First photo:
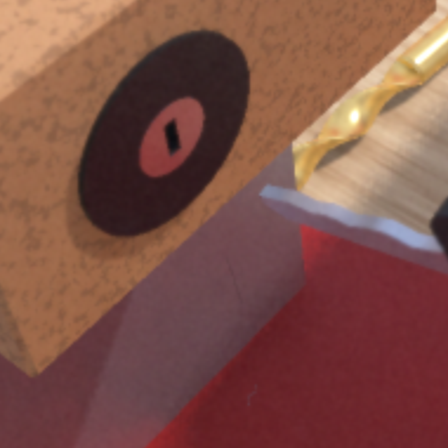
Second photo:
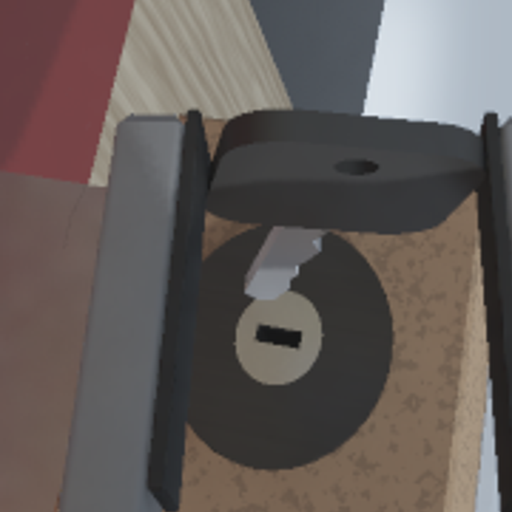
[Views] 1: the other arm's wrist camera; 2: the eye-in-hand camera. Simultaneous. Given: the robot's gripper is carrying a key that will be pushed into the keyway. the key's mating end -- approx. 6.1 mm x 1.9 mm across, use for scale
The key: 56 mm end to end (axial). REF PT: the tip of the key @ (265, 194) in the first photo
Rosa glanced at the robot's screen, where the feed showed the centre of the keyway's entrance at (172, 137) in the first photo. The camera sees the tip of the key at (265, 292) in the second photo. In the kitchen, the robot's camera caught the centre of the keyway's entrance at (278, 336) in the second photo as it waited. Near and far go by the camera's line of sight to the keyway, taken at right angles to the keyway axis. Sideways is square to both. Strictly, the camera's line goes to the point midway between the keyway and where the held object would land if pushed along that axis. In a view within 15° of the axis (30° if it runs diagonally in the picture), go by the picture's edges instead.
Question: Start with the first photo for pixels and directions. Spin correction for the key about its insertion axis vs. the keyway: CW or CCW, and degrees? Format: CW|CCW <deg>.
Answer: CW 11
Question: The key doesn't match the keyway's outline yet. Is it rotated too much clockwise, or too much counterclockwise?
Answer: It's rotated too much counterclockwise.
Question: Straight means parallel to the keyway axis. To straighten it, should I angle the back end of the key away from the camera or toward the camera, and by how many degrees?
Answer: Away from the camera, 18 degrees
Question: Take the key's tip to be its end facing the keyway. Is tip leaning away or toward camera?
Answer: away
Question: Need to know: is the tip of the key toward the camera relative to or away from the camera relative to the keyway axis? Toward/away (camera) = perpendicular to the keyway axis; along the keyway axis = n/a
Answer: toward
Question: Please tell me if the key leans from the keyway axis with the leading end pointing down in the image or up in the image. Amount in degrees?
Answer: 10 degrees down
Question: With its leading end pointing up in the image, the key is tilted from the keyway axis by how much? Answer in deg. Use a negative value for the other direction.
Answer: -10
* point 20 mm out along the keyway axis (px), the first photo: (283, 208)
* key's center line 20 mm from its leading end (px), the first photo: (379, 232)
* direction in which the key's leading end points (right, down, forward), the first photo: [-0.76, -0.20, 0.62]
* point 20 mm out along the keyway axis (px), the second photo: (249, 287)
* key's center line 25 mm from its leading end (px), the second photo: (302, 235)
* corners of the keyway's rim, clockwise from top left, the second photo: (258, 323), (303, 332), (299, 349), (254, 340)
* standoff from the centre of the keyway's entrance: 17.6 mm
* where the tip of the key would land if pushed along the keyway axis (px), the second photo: (290, 334)
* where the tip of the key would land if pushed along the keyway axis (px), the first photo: (168, 132)
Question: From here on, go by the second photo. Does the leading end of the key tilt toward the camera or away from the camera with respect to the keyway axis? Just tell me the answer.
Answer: away
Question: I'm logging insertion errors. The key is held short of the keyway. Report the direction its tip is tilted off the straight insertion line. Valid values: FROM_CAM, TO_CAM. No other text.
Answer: FROM_CAM
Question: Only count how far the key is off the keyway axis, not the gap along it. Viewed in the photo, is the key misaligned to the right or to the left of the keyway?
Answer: Right
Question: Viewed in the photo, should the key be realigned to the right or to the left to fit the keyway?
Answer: Left
